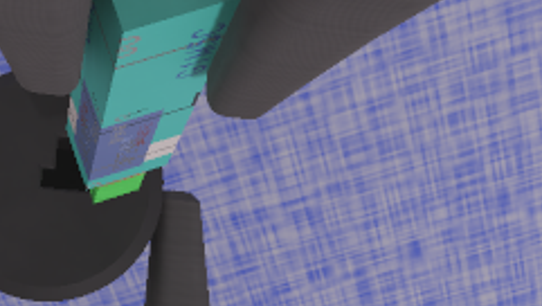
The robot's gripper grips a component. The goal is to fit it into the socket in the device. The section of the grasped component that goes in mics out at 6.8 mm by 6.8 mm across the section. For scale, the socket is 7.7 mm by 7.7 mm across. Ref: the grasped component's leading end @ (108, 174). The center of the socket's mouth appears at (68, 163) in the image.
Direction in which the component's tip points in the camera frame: [-0.08, 0.07, 0.99]
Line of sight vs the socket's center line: 6°
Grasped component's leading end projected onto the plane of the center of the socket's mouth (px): (106, 178)
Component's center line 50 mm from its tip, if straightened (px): (130, 128)
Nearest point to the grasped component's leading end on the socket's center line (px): (69, 159)

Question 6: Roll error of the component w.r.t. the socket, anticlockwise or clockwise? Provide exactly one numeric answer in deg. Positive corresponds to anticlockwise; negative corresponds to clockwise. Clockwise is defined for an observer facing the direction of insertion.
23

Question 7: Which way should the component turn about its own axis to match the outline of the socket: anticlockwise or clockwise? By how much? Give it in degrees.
Clockwise, 23°

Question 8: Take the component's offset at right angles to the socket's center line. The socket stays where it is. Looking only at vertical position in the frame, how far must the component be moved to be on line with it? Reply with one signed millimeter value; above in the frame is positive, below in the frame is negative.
+2 mm

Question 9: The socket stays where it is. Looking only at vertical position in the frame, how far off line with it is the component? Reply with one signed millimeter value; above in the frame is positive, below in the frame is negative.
-2 mm

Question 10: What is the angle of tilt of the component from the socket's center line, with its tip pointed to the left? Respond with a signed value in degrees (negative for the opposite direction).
1

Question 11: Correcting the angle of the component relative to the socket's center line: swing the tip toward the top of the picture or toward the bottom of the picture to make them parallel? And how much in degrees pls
Up, 8°
